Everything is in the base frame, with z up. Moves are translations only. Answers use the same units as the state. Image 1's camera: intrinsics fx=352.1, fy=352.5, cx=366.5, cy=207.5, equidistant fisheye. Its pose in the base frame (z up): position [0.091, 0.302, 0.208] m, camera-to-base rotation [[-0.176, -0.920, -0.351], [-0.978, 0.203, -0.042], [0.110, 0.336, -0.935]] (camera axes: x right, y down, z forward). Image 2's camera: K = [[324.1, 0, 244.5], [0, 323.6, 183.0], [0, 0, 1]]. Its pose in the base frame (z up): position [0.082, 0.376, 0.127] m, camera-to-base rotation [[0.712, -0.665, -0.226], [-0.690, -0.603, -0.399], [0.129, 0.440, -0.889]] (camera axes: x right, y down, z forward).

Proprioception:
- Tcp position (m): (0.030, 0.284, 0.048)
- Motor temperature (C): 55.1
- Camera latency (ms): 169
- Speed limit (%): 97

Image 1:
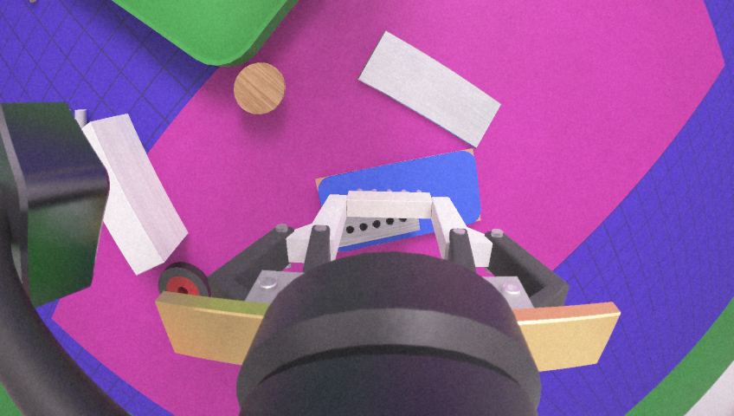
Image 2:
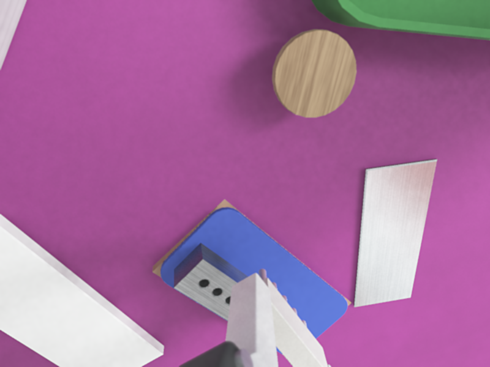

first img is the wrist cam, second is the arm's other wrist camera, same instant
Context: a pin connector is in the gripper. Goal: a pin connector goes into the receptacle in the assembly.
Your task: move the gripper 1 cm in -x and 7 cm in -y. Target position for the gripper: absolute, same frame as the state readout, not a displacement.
(0.020, 0.214, 0.048)
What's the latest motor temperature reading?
55.1 C
